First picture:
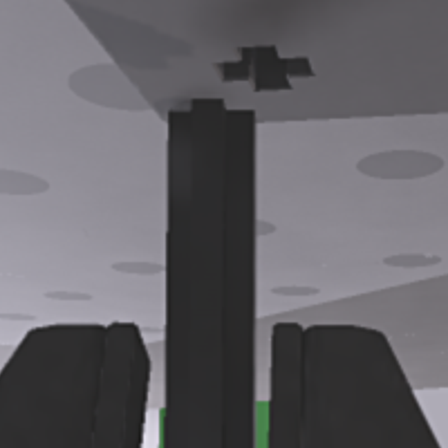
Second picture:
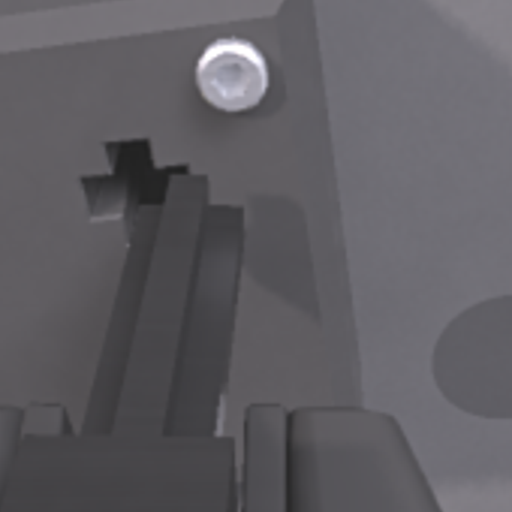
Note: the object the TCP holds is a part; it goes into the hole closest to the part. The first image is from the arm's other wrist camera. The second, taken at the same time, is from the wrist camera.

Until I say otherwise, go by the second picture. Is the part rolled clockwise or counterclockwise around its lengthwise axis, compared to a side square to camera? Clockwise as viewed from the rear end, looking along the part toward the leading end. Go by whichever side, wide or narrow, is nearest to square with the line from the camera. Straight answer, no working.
counterclockwise

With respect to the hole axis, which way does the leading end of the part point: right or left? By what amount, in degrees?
1 degree right

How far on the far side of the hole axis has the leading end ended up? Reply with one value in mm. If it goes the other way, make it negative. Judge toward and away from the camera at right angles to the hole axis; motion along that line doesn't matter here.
-1

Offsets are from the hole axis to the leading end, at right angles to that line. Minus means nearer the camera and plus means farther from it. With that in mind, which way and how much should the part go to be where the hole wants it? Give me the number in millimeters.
+1 mm

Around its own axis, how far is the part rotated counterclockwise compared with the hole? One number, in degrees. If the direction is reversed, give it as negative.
-8

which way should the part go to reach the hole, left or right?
left

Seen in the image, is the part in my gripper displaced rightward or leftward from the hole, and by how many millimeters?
Rightward, 4 mm

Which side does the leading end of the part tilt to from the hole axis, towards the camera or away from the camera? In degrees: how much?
0 degrees
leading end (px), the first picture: [212, 116]
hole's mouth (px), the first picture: [264, 69]
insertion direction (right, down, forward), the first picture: [0.01, -0.99, 0.12]
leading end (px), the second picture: [192, 221]
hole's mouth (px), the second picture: [138, 193]
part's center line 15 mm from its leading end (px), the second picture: [171, 338]
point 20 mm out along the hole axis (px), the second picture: [101, 343]
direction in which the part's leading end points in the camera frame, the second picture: [0.02, -0.65, 0.76]
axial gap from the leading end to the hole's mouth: 4 mm
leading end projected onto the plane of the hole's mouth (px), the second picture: [197, 193]
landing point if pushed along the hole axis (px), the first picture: [213, 69]
